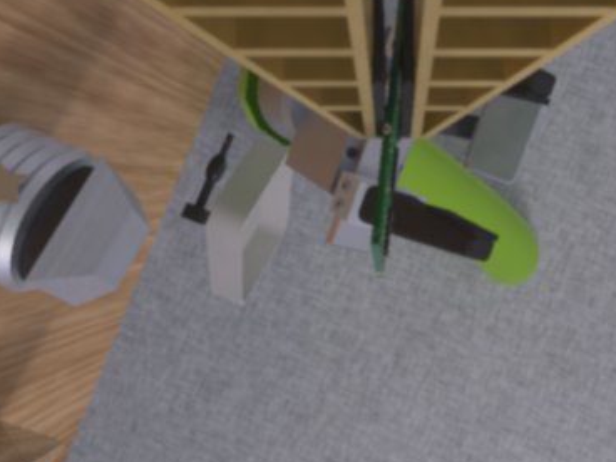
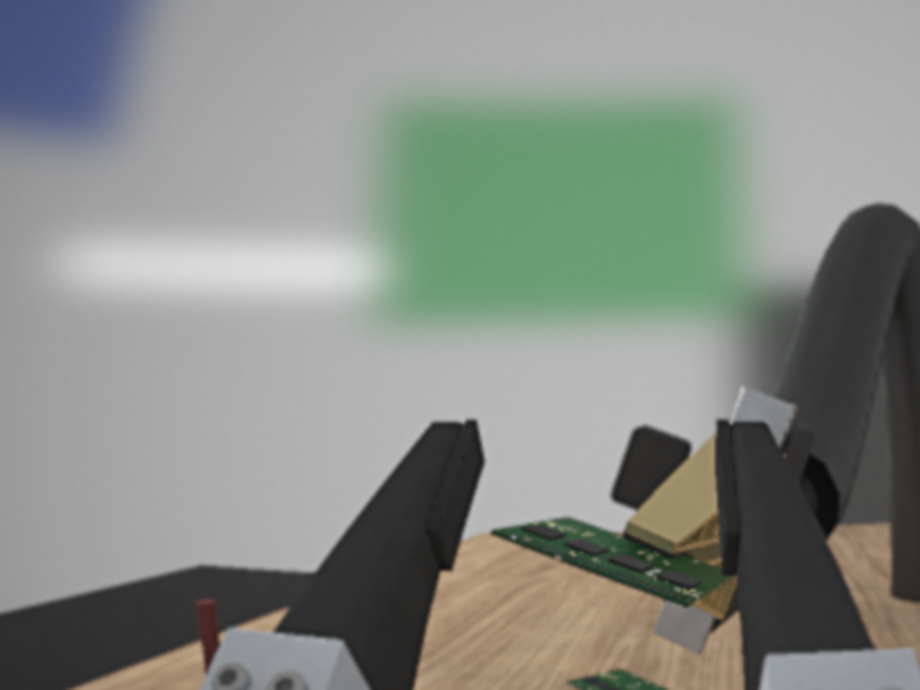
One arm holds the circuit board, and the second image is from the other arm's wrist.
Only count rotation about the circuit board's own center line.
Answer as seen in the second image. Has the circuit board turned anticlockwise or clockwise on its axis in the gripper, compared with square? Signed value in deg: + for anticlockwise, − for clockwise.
+6
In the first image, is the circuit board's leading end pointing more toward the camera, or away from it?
away
